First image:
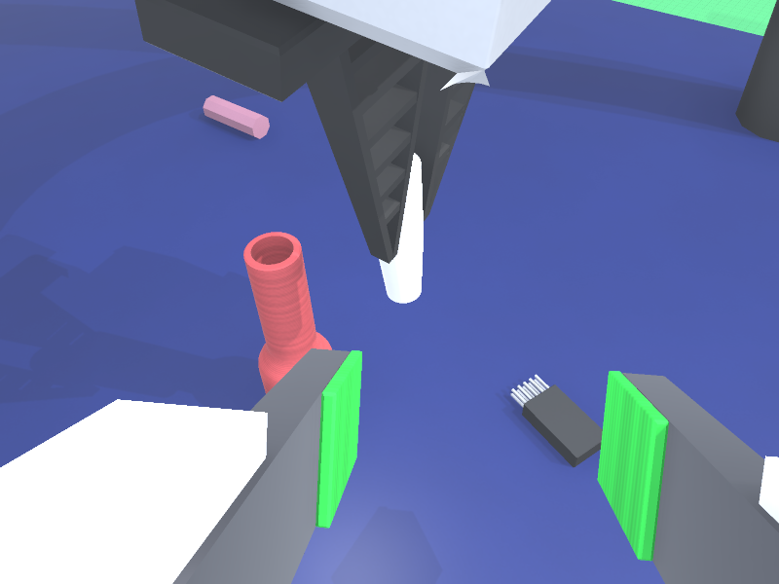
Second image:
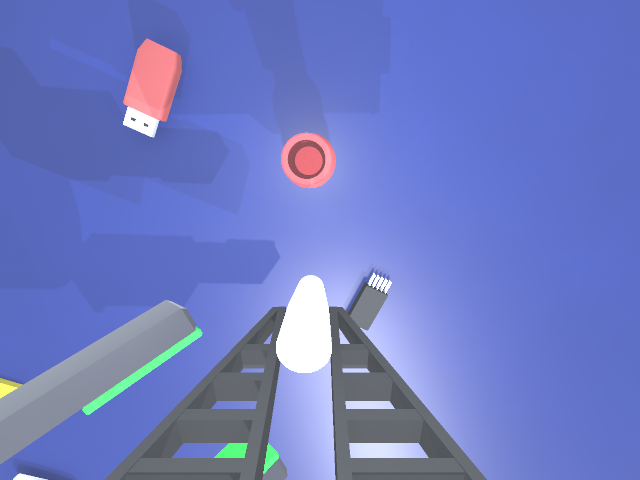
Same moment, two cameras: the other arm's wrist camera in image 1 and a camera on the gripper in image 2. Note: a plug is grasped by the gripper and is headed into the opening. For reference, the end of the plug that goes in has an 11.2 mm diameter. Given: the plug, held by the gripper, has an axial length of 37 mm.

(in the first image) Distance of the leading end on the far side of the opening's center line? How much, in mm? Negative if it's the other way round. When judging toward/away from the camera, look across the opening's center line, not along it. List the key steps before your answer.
Leading end at [404, 290], opening at [272, 249]
Gap along the axis ≈ 3.0 mm
Pushed straight in, it lands at [404, 298]
Its miss has a component of 65.3 px towards the camera
Scale that way ≈ 2.68 px/mm
Offset = 65.3 / 2.68 = 24.4 mm
Answer: -24.4
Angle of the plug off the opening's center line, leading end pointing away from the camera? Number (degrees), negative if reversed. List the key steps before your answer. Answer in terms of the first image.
If it were straight, the plug would be seen about 44° from end-on
It's seen about 44° from end-on
Its rear end leans 44 - 44 = 0°
Answer: 0
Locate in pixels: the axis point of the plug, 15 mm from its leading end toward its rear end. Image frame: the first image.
[399, 245]
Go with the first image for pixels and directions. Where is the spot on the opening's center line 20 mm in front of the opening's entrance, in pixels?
[259, 190]
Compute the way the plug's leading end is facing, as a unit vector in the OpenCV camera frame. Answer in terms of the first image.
[0.08, 0.69, 0.72]
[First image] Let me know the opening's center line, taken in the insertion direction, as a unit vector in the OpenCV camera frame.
[0.04, 0.70, 0.72]
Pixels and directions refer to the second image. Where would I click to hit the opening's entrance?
[306, 159]
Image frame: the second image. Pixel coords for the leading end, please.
[310, 287]
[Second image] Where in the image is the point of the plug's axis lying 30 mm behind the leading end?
[305, 331]
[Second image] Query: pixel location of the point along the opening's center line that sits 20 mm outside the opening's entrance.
[304, 158]
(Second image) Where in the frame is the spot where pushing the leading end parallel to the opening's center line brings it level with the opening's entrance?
[310, 284]
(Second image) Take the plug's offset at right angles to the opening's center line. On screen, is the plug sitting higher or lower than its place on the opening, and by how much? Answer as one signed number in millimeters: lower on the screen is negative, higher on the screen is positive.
-40.2 mm
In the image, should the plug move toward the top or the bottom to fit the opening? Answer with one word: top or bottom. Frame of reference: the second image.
top
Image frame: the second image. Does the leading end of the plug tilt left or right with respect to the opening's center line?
right
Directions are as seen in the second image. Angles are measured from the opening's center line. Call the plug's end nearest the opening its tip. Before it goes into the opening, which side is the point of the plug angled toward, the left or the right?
It's angled toward the right.
